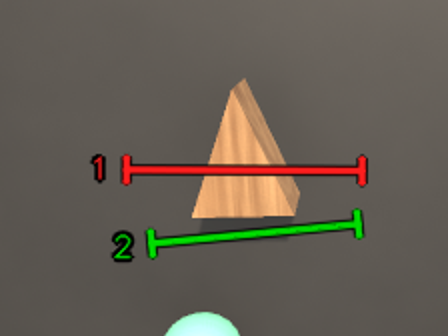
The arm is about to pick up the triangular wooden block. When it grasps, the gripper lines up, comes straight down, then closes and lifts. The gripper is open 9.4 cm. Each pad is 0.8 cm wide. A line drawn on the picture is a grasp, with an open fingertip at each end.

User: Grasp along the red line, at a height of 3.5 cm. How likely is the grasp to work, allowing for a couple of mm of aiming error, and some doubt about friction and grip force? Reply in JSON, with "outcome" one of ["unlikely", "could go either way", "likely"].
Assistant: {"outcome": "unlikely"}
